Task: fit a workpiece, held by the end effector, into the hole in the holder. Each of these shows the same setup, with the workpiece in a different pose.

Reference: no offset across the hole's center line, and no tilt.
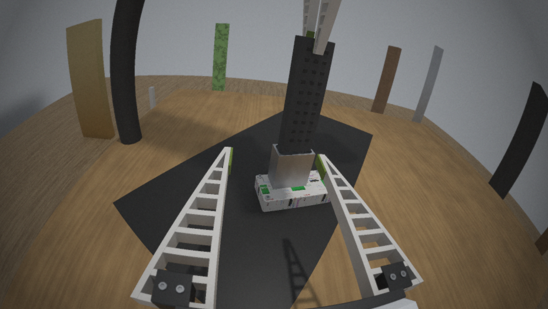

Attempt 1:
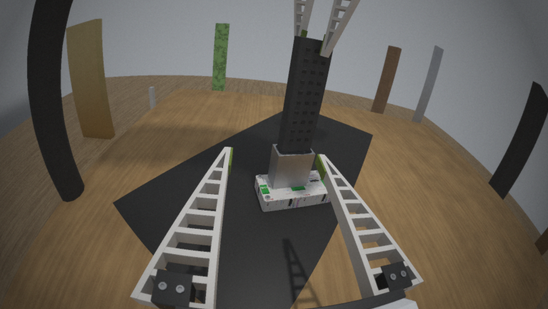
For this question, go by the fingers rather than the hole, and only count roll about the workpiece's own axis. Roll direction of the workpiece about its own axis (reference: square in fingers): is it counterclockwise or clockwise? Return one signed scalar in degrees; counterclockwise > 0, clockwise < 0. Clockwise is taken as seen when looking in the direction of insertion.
-30.2

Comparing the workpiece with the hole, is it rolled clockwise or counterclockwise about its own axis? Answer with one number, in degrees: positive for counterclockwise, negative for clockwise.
0.0
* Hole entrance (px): (294, 148)

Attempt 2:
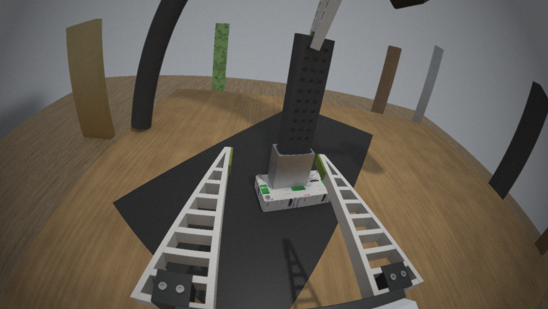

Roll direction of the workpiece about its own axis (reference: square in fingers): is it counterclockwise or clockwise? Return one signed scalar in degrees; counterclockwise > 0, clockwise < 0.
15.3

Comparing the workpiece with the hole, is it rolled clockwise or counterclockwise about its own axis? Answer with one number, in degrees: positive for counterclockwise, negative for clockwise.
0.0
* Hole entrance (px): (294, 148)

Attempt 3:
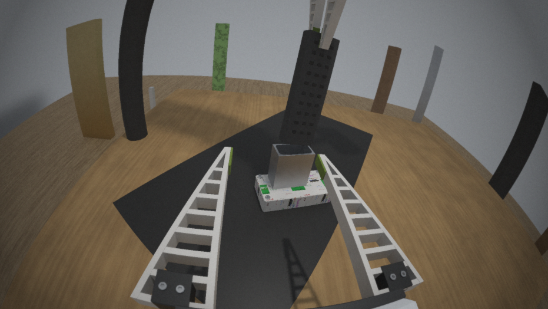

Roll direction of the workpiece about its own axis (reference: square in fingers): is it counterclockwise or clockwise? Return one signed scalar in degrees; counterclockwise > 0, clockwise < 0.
-0.3

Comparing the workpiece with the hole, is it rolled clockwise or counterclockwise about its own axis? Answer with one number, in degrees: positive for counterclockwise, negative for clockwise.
0.0
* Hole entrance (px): (294, 148)

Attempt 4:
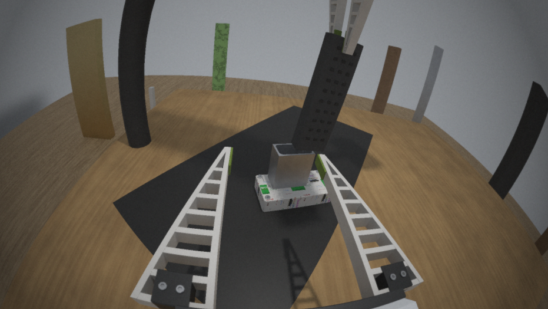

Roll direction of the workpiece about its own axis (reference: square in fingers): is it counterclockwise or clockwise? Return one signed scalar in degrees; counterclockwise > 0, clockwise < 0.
0.1

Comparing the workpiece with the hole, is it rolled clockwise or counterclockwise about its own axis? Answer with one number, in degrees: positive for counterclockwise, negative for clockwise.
0.0
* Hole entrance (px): (294, 148)

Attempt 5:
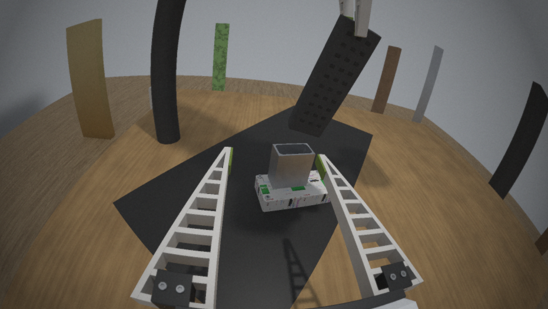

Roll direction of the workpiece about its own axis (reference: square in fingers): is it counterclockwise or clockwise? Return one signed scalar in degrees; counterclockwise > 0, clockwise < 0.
3.5

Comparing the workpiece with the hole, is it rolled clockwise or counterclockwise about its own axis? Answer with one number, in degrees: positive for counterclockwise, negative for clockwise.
-14.8
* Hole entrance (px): (294, 148)

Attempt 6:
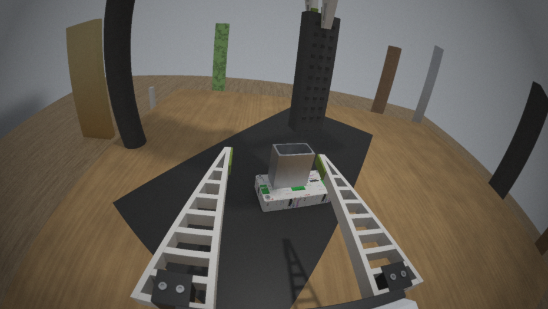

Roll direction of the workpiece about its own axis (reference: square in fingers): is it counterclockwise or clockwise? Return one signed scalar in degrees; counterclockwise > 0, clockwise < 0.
0.0

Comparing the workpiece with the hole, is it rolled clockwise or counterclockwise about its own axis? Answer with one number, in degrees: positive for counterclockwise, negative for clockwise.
4.9
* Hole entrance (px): (294, 148)

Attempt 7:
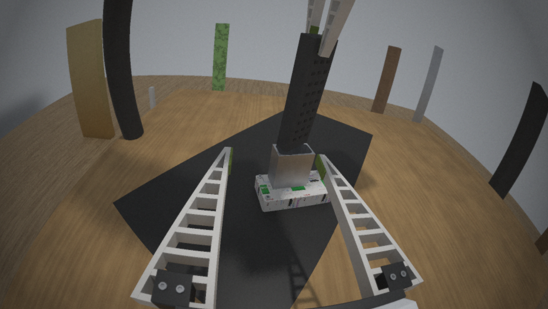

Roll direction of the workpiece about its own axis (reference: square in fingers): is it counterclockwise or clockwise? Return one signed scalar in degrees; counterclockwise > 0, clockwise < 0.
26.1

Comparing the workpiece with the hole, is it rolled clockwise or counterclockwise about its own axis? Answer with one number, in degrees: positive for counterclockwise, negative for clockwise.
26.1
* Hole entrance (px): (294, 148)
